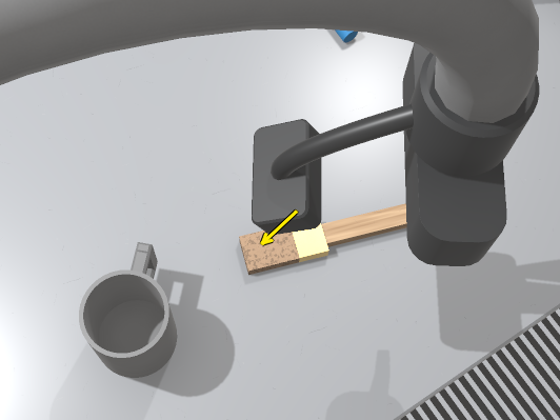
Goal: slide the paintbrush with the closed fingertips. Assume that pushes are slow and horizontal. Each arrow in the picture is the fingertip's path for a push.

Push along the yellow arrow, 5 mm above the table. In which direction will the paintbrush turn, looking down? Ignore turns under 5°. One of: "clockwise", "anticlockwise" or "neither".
anticlockwise
